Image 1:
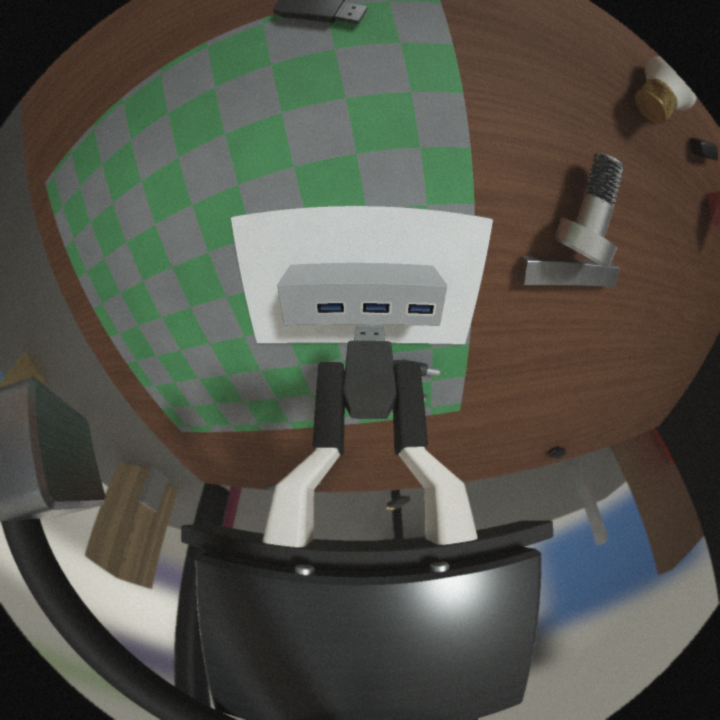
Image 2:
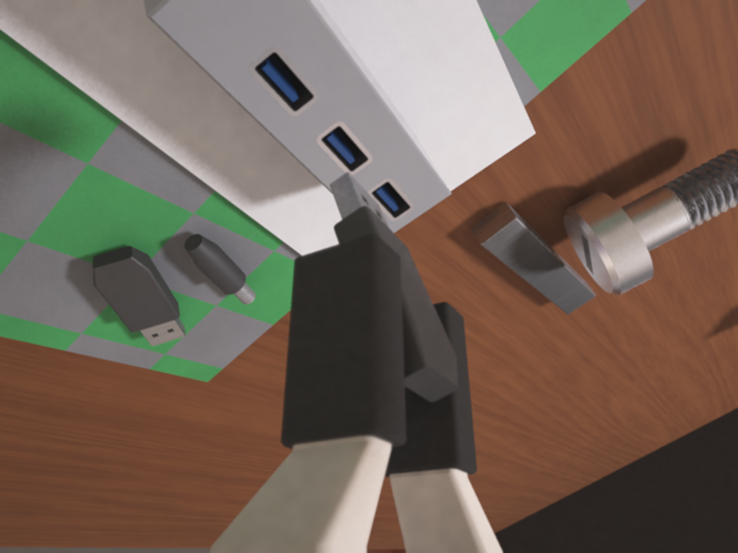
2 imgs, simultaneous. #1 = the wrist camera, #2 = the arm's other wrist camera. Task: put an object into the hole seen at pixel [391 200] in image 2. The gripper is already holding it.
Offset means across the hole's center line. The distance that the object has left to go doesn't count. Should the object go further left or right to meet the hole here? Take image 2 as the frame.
right
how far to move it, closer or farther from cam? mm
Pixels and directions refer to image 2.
farther, 24.4 mm
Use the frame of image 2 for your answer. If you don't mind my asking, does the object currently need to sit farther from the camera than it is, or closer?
farther
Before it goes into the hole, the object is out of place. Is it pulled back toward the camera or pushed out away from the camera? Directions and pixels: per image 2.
Pulled back
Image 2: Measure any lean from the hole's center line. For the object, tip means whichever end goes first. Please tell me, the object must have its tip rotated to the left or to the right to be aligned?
To the left.
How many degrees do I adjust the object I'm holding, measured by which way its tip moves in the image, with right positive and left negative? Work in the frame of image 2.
-2°
